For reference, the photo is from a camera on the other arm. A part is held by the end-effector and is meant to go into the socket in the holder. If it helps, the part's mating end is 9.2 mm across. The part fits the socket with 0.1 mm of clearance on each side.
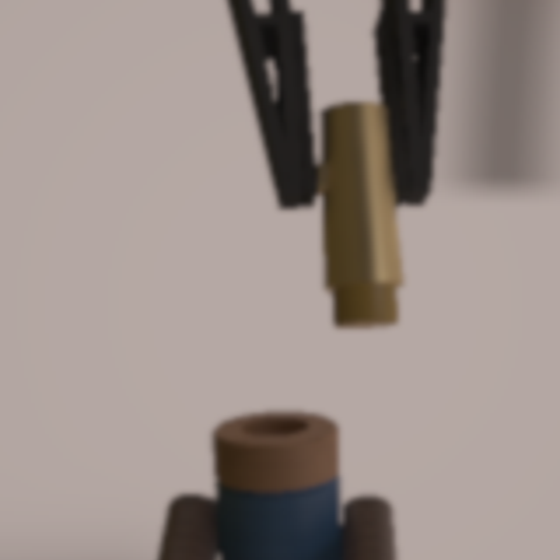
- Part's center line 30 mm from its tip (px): (352, 115)
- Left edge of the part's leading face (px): (335, 327)
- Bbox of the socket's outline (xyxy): [240, 417, 309, 436]
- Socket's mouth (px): (275, 426)
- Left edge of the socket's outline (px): (240, 428)
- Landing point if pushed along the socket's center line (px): (369, 417)
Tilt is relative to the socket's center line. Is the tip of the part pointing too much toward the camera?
Yes
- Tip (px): (366, 325)
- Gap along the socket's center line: 13.1 mm
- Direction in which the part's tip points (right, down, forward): [0.06, 0.99, -0.13]
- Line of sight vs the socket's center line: 74 deg
